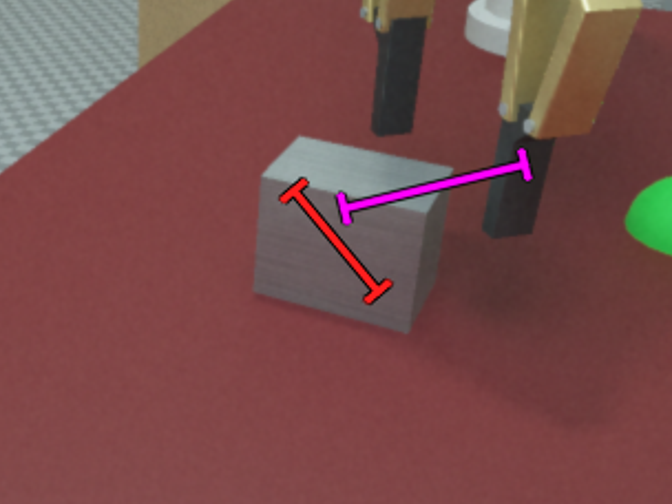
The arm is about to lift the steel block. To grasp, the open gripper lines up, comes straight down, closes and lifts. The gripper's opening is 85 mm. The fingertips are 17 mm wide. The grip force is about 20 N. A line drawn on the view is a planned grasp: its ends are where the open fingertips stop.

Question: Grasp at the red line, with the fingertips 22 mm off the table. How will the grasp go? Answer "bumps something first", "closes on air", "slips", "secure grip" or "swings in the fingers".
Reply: swings in the fingers
